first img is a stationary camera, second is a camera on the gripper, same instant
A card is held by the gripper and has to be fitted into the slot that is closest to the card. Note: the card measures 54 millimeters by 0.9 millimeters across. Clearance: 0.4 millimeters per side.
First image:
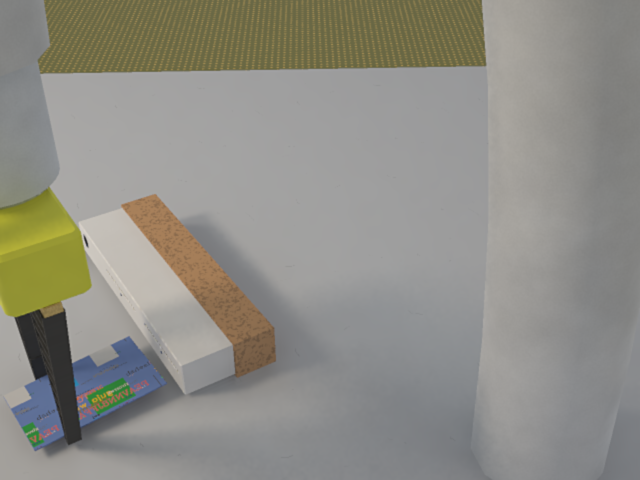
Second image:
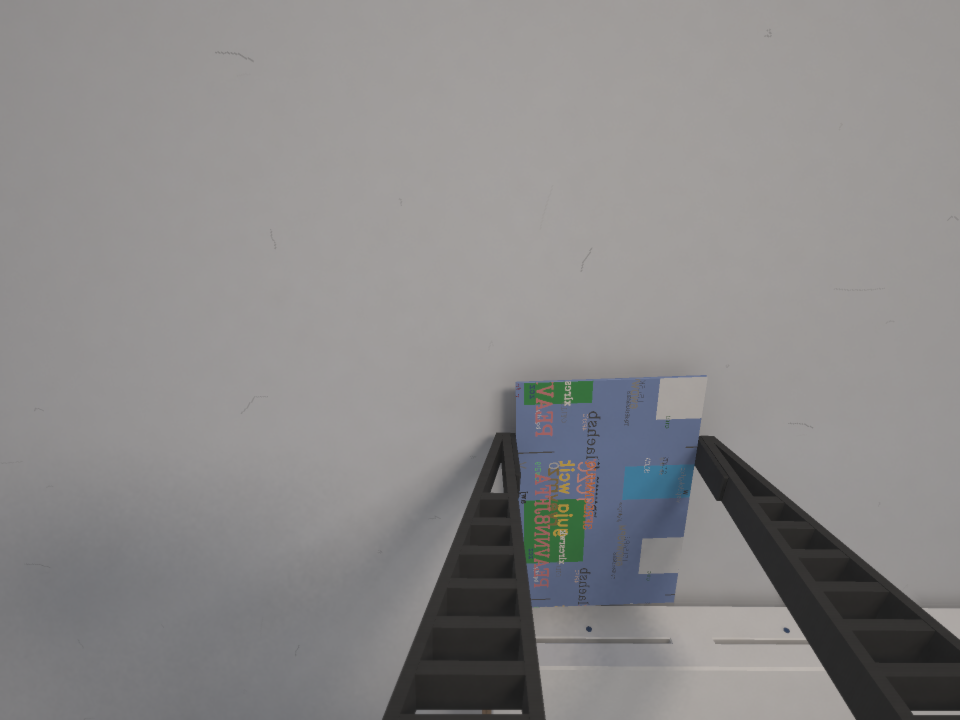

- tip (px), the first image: (147, 359)
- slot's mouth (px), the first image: (160, 347)
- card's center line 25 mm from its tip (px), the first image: (111, 376)
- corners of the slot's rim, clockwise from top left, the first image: (144, 323), (178, 371), (178, 373), (144, 325)
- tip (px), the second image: (595, 604)
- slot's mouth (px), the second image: (591, 640)
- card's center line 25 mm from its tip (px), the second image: (599, 547)
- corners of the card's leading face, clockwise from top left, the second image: (520, 606), (668, 600), (669, 603), (521, 608)
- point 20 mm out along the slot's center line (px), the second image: (598, 598)
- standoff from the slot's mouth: 9.3 mm
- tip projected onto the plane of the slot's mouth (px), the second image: (591, 623)
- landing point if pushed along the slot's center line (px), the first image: (161, 353)
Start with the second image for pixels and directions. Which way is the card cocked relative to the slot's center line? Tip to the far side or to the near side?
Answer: near side
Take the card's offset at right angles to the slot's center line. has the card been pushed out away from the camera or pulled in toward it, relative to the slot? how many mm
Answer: pushed out away from the camera, 6.7 mm
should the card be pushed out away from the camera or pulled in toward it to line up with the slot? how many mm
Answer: pulled in toward the camera, 6.7 mm
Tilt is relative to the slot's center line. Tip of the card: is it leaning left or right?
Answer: Right.
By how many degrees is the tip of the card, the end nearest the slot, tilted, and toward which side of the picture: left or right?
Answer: 4° to the right
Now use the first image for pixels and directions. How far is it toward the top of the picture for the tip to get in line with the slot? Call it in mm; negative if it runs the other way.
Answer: 3.8
